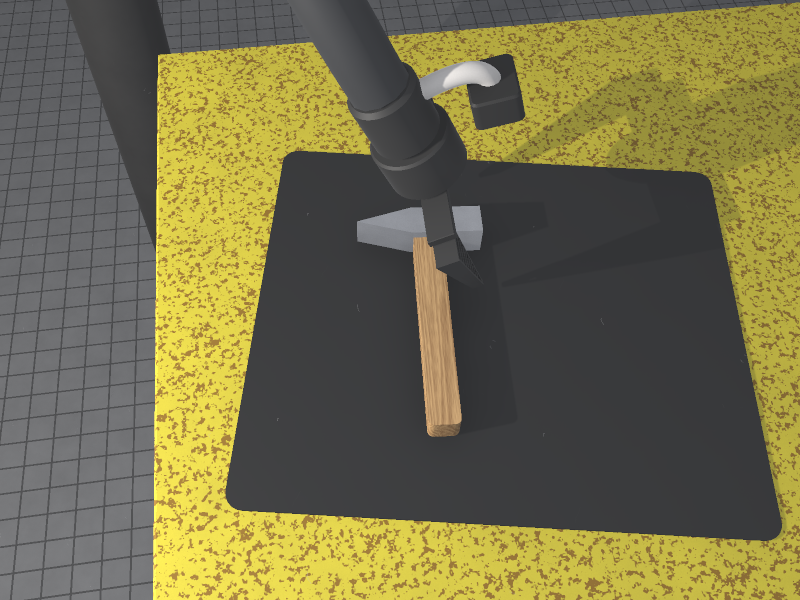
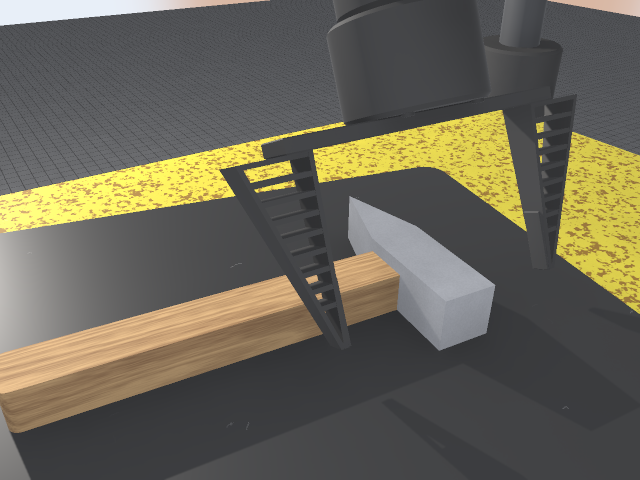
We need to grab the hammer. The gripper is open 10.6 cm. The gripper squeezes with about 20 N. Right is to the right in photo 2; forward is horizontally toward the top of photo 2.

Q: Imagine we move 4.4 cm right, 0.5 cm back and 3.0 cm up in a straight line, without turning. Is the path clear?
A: Yes
